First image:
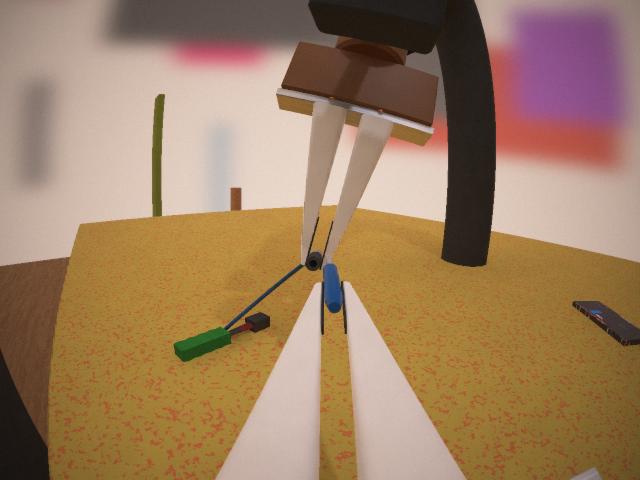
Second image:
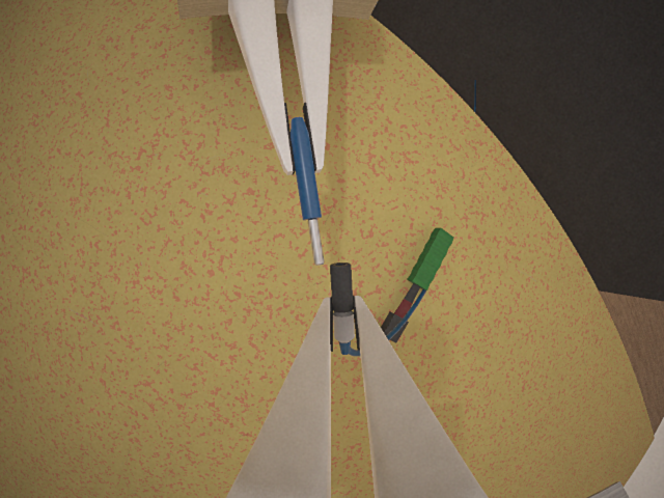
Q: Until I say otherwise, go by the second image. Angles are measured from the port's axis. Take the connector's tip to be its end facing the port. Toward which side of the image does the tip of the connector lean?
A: Right

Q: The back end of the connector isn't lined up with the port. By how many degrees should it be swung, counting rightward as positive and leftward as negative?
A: +5°

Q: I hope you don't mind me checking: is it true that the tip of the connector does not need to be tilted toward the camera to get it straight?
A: Yes

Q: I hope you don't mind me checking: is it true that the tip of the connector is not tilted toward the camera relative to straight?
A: No

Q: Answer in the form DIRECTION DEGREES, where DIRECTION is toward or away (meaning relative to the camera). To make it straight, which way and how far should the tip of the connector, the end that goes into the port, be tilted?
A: away 8

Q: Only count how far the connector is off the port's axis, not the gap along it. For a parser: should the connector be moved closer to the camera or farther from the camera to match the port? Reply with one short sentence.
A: It should be moved farther from the camera.

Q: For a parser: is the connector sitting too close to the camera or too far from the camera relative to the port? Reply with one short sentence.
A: It is too close to the camera.

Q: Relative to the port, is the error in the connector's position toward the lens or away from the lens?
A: Toward the lens

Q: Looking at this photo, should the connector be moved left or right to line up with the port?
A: It should be moved right.

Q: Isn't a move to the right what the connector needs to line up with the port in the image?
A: Yes

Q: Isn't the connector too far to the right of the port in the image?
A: No
